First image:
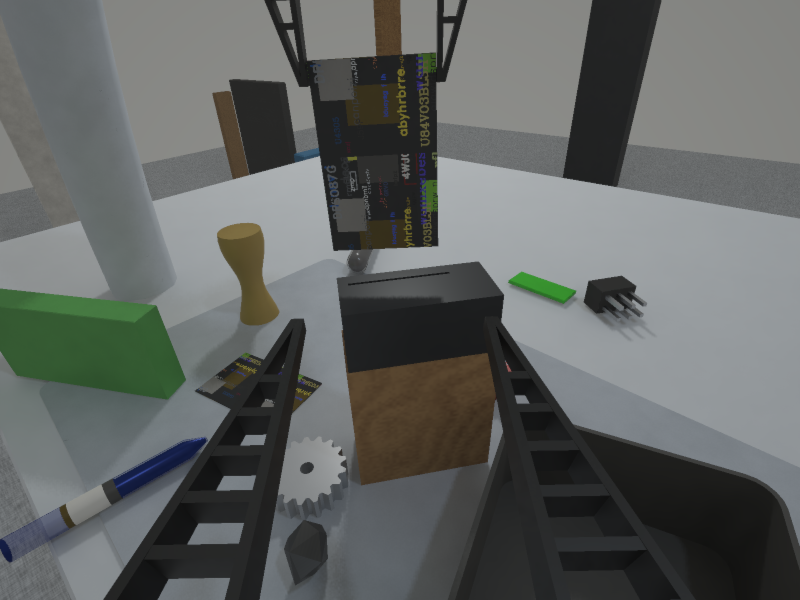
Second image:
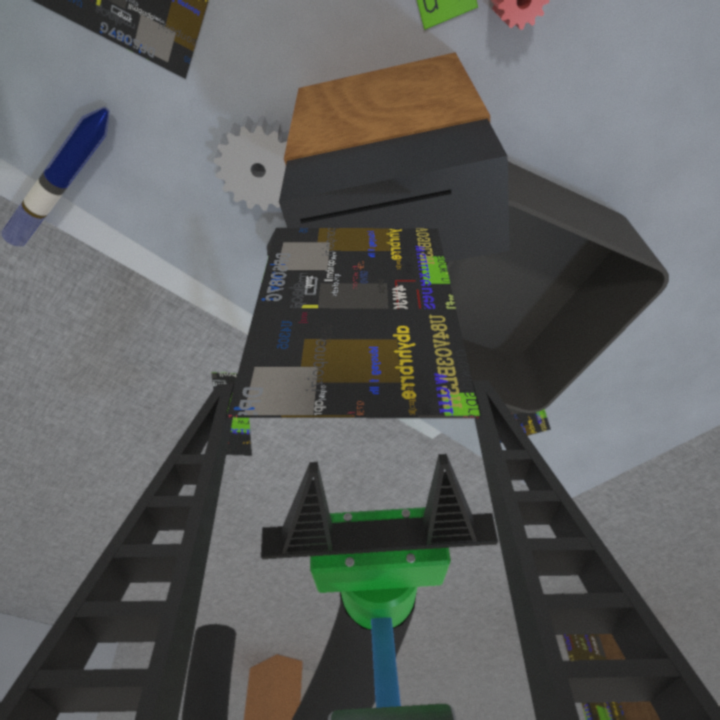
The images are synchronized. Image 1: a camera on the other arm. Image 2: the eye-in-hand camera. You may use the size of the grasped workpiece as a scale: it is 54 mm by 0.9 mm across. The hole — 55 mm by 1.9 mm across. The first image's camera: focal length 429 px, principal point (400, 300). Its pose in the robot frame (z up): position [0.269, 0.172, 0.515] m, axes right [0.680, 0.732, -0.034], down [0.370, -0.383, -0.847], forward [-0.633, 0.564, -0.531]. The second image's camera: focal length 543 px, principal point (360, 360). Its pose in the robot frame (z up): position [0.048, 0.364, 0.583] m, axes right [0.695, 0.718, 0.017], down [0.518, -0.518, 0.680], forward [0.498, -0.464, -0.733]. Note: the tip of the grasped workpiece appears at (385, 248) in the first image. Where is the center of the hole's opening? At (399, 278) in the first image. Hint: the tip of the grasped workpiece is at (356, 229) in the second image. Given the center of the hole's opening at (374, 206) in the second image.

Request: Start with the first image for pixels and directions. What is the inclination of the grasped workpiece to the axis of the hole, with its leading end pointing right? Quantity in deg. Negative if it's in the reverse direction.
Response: 1.1
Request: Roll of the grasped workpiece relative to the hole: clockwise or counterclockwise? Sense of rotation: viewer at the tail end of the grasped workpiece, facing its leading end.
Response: Clockwise
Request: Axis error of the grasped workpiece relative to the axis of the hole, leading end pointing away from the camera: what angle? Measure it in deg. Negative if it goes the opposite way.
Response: -2.4
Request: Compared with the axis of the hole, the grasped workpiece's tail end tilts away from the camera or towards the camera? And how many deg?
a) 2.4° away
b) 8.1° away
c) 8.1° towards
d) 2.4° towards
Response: a
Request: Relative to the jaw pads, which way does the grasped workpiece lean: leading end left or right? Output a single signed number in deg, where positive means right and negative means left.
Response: 1.3
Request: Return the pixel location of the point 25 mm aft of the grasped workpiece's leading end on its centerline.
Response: (381, 200)
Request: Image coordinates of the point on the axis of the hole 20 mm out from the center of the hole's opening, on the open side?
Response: (398, 244)
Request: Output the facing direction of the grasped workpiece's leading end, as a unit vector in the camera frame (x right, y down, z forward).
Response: [0.06, 0.87, 0.50]
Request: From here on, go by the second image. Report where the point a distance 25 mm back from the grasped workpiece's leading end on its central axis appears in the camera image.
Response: (356, 268)
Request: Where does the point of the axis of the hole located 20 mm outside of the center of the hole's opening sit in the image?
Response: (376, 235)
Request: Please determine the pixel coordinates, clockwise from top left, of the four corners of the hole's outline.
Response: (300, 218), (450, 189), (450, 194), (302, 223)
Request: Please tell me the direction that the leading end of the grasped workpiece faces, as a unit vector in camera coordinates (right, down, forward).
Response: [0.01, -0.65, 0.76]
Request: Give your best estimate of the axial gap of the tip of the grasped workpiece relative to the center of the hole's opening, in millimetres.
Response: 17
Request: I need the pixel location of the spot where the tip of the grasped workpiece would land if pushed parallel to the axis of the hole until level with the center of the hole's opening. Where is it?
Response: (356, 204)
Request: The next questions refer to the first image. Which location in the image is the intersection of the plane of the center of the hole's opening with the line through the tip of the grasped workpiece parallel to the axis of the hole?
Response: (387, 278)
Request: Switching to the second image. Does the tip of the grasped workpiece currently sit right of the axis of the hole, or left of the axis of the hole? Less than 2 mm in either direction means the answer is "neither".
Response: Left
